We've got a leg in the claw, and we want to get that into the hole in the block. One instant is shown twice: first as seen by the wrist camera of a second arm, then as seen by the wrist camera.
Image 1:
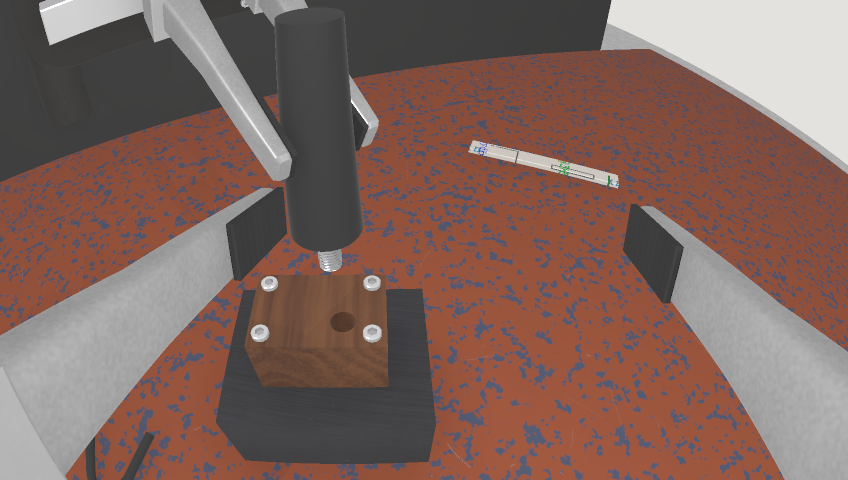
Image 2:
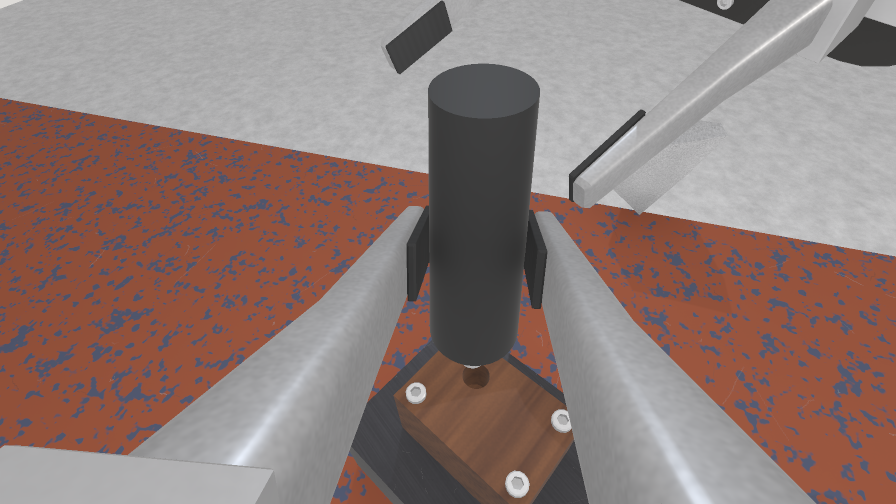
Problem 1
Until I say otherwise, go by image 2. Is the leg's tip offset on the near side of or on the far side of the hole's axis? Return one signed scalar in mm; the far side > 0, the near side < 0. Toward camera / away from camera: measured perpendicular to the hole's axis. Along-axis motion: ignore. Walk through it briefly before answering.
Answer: Image 2: tip at (472, 356), hole at (476, 375)
Image 1: tip at (330, 264), hole at (342, 321)
Let g be the gap along the axis, d the offset away from image 2's camera, and s the offset to the right in image 2
s ≈ -1.5 mm
In image 2 it looks 5.3 mm out along the axis: 0.43 g + 0.9 d + 0.01 s = 5.3
In image 1 it looks 20.0 mm out along the axis: 0.61 g - 0.7 d - 0.38 s = 20.0
Solving: g = 25.0 mm, d = -6.0 mm
So: -6.0
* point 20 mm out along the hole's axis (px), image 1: (338, 286)
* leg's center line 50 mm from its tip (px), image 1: (317, 134)
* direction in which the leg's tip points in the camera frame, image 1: [-0.06, 0.73, 0.68]
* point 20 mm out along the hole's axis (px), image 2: (477, 347)
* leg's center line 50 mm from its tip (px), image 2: (477, 241)
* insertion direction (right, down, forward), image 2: [0.02, 0.67, 0.74]
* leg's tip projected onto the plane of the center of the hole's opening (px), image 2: (470, 392)
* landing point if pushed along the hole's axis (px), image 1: (337, 309)
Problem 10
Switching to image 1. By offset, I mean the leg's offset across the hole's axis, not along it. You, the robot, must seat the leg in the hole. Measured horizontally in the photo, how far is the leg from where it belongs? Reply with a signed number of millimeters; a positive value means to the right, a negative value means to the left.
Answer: -1.6 mm
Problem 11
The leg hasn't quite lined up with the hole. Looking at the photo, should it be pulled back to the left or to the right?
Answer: It should be pulled back to the right.
